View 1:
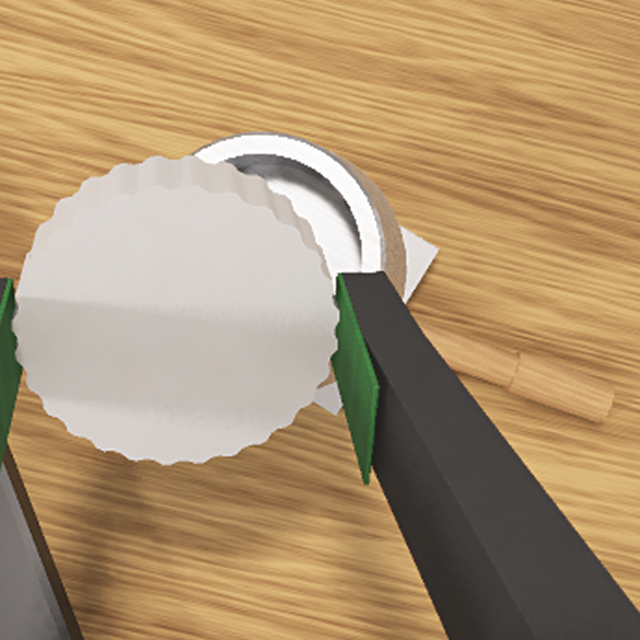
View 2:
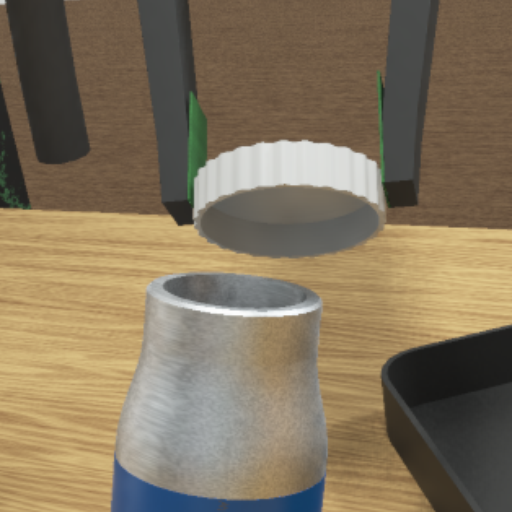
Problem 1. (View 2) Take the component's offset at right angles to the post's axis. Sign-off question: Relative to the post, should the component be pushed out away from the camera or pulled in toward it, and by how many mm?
In toward the camera, 6 mm
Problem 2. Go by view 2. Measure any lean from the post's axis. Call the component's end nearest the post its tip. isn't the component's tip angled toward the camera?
yes
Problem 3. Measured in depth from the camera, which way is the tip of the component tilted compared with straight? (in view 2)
Toward the camera
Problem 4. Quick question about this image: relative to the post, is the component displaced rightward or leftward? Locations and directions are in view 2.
It's displaced rightward.
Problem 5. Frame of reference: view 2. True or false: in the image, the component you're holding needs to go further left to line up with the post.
True
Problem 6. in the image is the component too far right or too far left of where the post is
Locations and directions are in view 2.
too far right
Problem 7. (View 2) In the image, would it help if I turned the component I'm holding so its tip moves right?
No
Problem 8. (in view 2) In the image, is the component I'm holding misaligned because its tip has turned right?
Yes
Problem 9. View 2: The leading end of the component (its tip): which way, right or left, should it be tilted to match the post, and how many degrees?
Left, 4.8°
